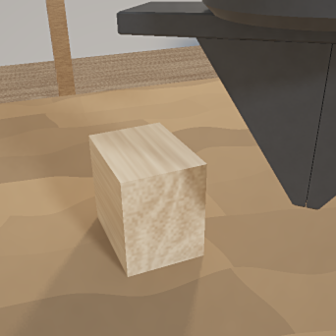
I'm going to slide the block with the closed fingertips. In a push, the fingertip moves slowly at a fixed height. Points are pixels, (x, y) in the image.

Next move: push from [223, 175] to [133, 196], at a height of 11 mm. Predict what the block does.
It slides, and turns counterclockwise by about 45° (seen from above).
